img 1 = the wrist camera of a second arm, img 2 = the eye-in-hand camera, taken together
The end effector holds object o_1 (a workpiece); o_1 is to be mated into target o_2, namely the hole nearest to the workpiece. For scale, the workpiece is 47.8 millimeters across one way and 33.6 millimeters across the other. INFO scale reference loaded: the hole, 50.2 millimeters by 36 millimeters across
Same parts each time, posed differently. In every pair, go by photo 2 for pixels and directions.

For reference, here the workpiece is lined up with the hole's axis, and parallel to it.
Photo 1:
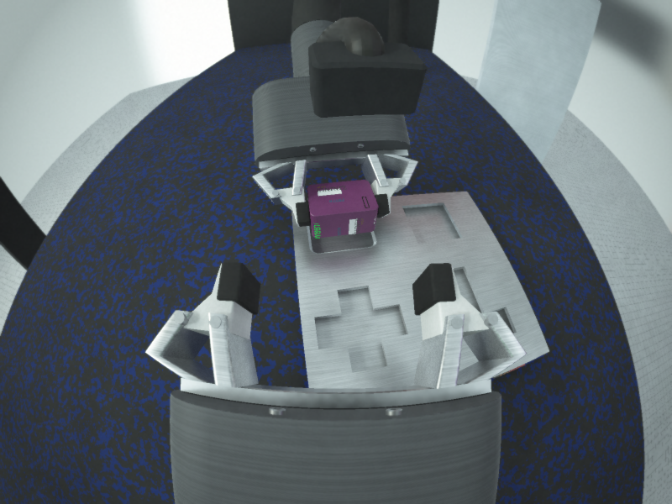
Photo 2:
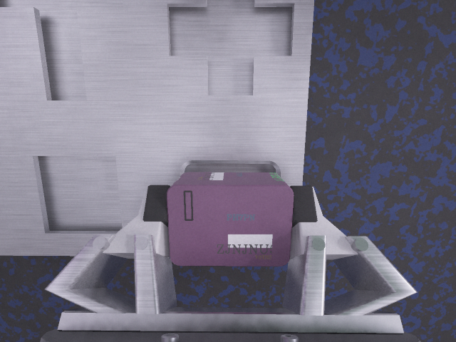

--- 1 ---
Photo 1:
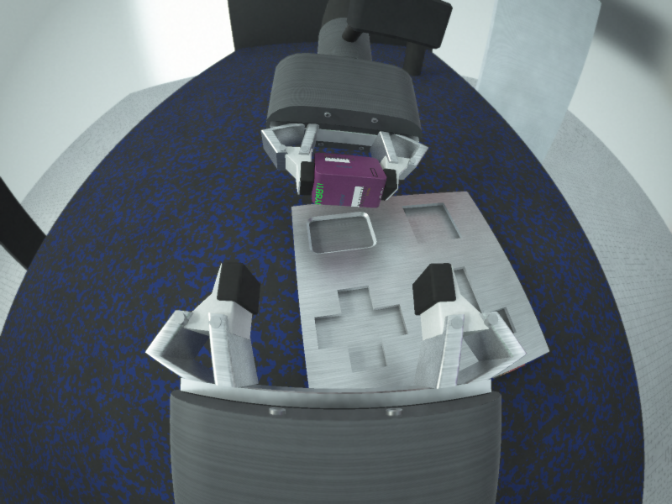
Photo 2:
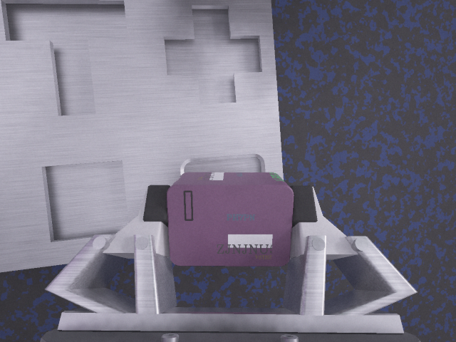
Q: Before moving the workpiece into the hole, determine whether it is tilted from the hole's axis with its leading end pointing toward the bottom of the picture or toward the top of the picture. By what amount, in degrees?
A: 9° up

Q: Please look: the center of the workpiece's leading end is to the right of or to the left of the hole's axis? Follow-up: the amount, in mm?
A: 2.4 mm left

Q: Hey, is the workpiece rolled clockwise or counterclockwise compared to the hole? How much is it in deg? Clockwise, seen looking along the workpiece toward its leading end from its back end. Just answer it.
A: 4° clockwise

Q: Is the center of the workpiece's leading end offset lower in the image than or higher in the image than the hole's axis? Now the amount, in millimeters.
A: 5.1 mm lower

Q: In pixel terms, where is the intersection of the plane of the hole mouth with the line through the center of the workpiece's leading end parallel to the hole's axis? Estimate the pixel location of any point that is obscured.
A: x=221, y=195

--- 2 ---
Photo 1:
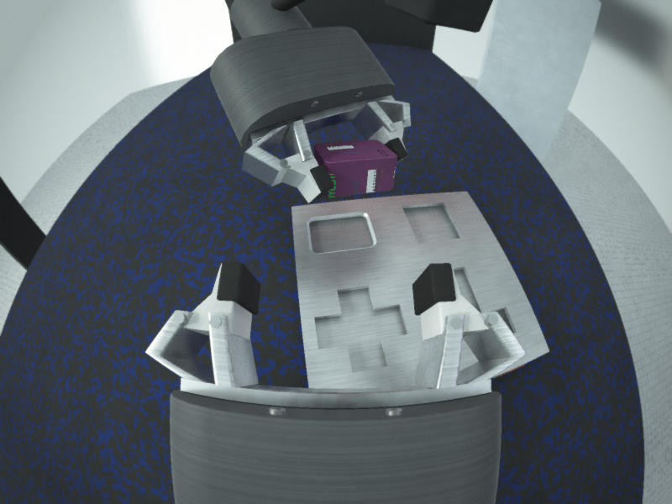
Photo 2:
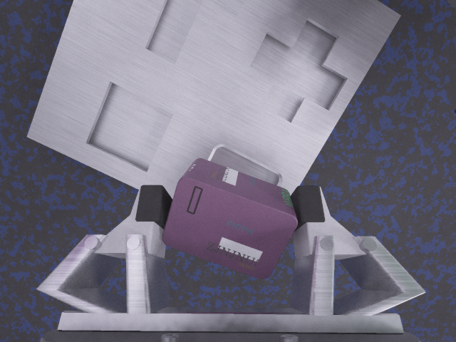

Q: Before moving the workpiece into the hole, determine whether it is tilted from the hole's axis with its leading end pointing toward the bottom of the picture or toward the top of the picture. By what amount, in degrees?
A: 9° up

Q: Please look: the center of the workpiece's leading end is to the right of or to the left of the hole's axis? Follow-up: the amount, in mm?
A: 6.5 mm left

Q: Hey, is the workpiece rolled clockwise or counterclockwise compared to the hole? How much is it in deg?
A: 8° counterclockwise

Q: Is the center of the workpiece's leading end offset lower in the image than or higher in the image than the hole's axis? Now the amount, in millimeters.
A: 4.1 mm higher

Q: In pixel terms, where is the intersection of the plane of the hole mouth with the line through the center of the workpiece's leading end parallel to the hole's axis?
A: x=229, y=177
